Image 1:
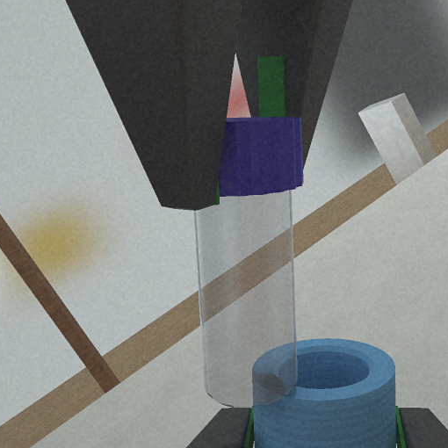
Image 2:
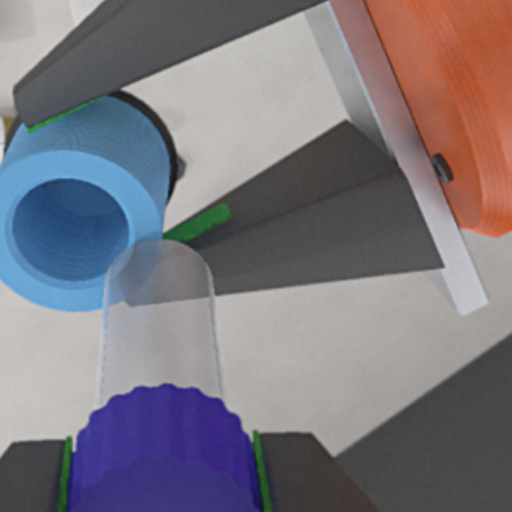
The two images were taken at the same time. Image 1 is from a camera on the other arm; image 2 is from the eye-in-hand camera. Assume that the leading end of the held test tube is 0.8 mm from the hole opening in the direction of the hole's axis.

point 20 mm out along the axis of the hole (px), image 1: (321, 269)

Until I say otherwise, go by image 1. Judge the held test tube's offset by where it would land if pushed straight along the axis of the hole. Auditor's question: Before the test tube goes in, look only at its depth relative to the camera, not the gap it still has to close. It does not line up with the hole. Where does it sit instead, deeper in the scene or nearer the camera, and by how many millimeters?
Nearer the camera, 8 mm

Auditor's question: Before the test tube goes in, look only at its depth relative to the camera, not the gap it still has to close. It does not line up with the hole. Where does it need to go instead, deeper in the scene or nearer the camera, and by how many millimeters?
Deeper in the scene, 8 mm
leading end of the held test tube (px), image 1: (251, 383)
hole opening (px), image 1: (323, 365)
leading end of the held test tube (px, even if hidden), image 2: (158, 284)

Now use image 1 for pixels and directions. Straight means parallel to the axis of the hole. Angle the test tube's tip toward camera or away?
toward

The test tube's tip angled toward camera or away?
away
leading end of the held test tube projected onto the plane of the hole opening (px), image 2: (159, 281)
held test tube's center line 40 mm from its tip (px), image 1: (241, 173)
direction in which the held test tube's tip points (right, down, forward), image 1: [0.02, 0.99, 0.16]
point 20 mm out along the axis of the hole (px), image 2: (46, 311)
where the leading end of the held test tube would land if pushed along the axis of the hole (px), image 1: (252, 387)
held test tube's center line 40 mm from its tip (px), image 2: (163, 472)
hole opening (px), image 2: (69, 234)
